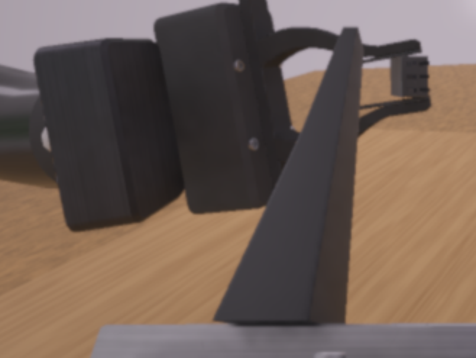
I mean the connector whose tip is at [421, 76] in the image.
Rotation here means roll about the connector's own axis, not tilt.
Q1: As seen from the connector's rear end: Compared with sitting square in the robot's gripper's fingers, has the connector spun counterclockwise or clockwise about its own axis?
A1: Counterclockwise

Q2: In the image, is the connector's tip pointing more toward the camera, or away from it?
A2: Toward

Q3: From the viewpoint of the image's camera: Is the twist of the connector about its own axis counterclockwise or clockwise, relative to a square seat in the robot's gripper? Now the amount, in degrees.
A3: 9 degrees clockwise

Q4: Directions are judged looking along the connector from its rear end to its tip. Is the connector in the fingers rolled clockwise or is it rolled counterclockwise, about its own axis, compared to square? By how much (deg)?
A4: 9 degrees counterclockwise
